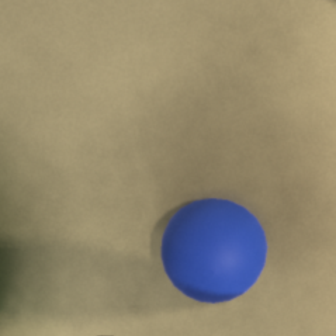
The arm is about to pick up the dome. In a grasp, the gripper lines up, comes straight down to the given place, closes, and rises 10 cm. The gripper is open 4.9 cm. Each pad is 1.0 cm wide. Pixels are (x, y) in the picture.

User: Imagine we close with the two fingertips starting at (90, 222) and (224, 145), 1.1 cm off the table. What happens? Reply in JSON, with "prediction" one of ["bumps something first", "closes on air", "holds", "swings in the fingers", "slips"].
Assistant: {"prediction": "closes on air"}
